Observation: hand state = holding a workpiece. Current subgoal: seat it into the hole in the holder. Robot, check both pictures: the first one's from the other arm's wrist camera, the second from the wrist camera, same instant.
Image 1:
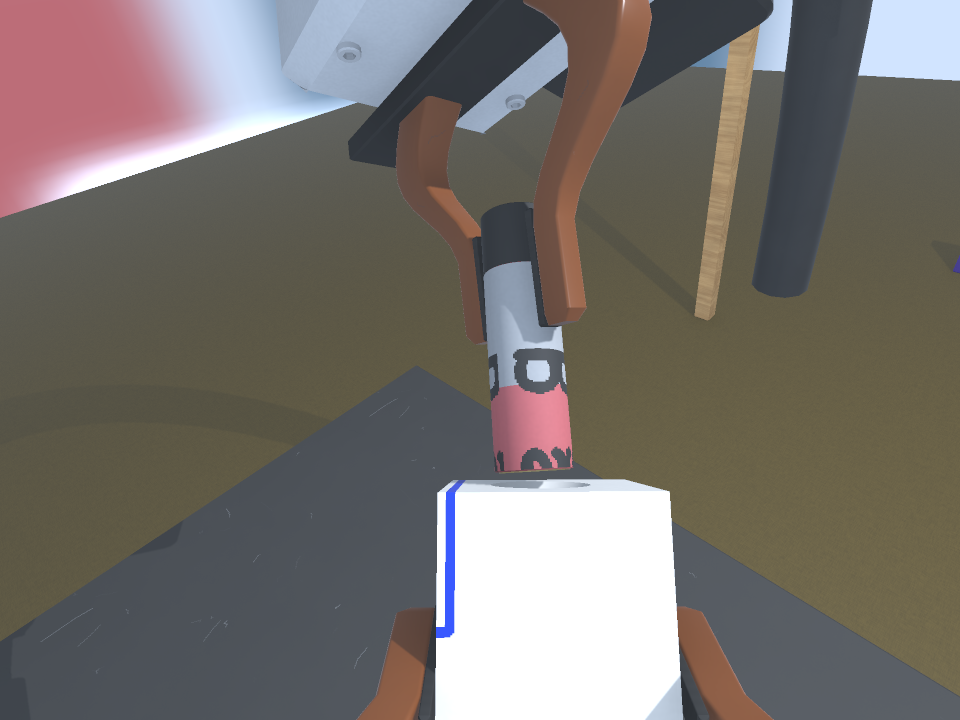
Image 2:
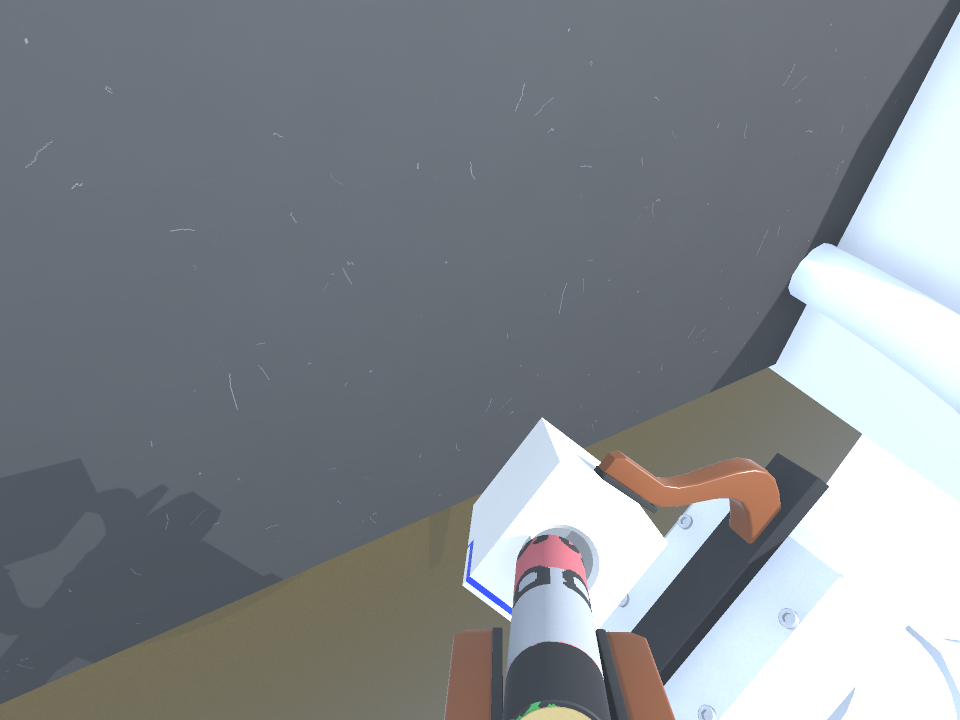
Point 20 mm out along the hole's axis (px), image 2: [570, 614]
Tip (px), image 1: [534, 471]
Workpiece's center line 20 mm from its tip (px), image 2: [552, 619]
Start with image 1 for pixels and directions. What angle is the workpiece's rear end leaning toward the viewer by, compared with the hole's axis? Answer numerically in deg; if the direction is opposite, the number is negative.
-3
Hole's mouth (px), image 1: [540, 484]
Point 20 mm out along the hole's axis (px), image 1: [538, 372]
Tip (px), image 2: [549, 566]
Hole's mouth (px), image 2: [558, 564]
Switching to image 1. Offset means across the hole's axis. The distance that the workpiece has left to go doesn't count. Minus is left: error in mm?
-1.0 mm
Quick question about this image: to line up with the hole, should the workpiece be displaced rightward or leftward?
It should be displaced rightward.
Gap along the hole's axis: 2.2 mm
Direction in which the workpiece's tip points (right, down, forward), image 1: [0.06, 0.97, -0.22]
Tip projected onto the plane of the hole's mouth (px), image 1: [534, 483]
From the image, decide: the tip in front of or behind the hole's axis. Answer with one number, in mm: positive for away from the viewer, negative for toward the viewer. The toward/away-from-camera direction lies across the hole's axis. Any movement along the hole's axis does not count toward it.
1.9
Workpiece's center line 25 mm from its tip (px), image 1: [524, 338]
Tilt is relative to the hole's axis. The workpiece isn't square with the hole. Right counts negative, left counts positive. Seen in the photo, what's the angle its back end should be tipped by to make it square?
-3°
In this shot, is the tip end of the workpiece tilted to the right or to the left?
It's tilted to the right.
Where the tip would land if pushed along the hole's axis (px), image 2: [548, 561]
